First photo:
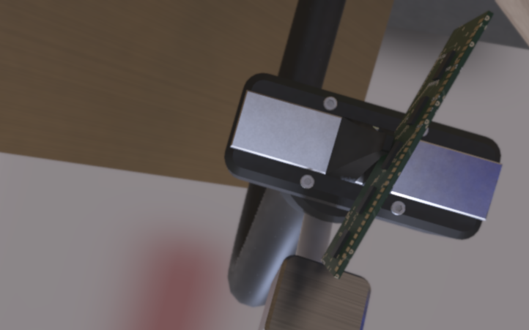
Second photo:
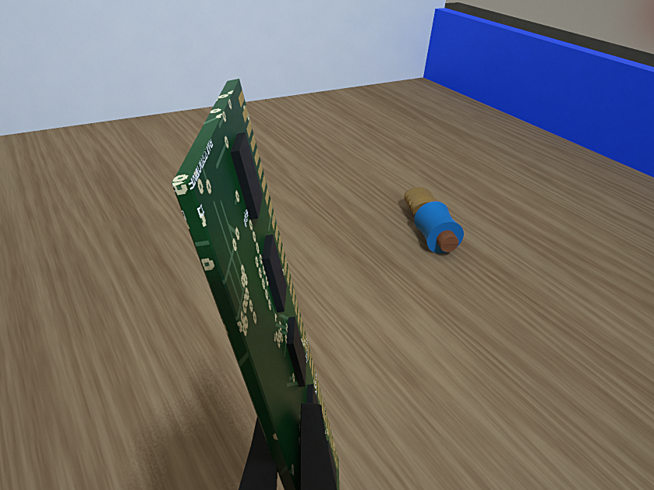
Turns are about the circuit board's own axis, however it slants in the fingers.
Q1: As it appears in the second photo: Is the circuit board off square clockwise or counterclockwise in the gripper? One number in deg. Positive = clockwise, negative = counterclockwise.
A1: -13

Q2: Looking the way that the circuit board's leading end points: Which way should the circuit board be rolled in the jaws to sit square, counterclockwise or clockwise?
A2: clockwise

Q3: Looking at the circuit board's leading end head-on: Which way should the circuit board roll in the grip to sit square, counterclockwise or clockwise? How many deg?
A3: counterclockwise, 13°

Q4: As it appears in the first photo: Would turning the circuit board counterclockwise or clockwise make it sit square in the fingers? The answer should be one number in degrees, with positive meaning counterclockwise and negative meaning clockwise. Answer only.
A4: 13
